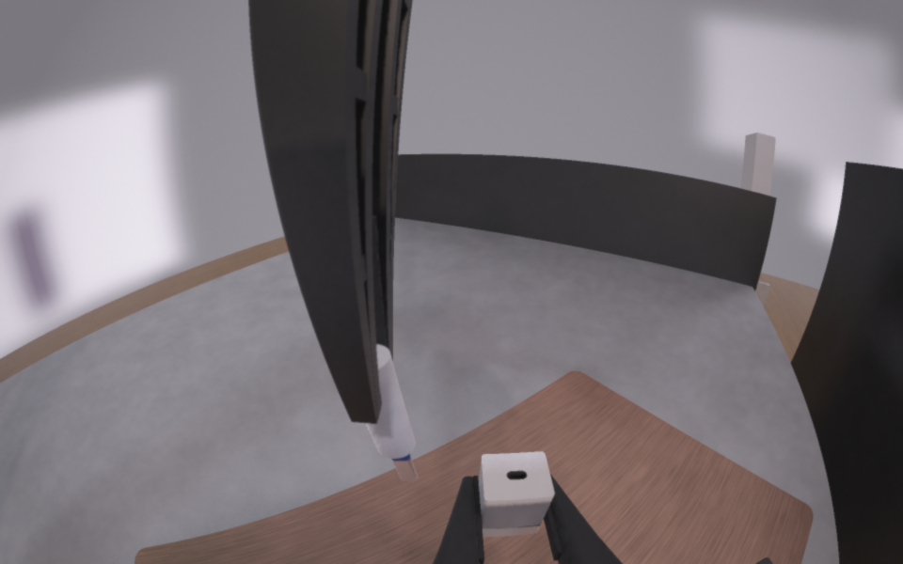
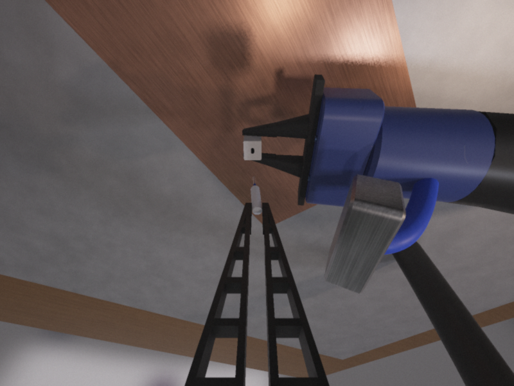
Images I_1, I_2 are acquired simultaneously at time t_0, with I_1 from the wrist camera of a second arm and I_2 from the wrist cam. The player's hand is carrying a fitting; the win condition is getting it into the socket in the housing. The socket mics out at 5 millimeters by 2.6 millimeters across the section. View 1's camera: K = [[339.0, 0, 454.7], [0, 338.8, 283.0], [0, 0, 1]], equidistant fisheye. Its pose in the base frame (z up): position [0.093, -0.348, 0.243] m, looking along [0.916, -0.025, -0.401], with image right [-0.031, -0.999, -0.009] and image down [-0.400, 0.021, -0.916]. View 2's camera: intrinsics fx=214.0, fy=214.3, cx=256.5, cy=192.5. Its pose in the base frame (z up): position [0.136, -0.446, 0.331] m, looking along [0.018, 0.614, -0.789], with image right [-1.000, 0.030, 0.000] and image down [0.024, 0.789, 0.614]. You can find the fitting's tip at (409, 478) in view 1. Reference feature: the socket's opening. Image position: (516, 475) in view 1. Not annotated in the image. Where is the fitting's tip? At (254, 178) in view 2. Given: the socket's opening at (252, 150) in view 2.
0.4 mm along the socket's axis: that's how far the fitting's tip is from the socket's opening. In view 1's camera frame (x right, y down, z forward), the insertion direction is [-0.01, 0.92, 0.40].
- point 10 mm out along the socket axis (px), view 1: (522, 451)
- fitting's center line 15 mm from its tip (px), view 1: (396, 444)
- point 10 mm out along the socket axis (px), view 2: (252, 156)
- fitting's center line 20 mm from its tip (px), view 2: (255, 193)
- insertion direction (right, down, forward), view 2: [0.00, -0.60, 0.80]
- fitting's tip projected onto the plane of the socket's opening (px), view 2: (254, 178)
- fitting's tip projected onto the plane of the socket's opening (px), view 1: (409, 478)

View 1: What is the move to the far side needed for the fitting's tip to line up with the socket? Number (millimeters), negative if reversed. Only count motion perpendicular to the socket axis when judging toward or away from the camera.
2.7

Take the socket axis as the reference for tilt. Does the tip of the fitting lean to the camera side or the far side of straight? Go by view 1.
It leans to the far side, by 5°.

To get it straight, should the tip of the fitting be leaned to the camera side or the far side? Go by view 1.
Lean it 5° to the camera side.

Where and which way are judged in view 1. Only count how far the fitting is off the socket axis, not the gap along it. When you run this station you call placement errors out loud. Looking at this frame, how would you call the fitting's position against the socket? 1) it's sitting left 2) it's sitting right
1

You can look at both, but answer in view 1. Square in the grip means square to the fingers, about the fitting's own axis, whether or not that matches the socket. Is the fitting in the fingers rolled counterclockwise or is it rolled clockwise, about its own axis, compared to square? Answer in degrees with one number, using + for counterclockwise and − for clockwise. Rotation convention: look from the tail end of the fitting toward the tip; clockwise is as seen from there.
1

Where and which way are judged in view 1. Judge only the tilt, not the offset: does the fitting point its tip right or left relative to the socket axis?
right

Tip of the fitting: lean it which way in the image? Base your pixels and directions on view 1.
Left

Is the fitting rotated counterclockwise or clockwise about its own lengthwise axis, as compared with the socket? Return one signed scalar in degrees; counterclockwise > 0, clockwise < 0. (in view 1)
1
